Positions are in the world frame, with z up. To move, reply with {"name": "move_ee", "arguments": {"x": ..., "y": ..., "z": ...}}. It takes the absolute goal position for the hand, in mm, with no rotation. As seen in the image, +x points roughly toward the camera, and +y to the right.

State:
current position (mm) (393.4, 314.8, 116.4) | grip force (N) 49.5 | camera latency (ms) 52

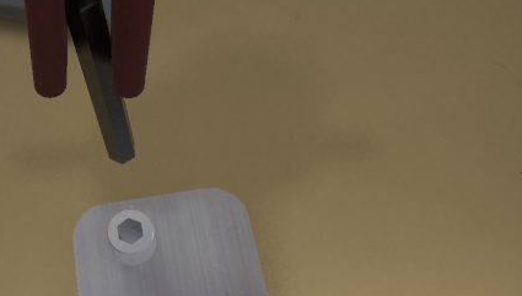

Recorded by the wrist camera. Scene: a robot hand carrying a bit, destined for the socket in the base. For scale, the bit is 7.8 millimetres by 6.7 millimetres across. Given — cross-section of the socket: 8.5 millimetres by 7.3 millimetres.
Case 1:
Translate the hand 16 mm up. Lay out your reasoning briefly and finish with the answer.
Now at (393.4, 314.8, 116.4)
Move by (0.0, 0.0, 16.0)
x: 393.4 + 0.0 = 393.4
y: 314.8 + 0.0 = 314.8
z: 116.4 + 16.0 = 132.4
So: {"name": "move_ee", "arguments": {"x": 393.4, "y": 314.8, "z": 132.4}}

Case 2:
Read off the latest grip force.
49.5 N

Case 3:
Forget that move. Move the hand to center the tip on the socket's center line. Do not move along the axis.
{"name": "move_ee", "arguments": {"x": 400.5, "y": 312.1, "z": 116.4}}
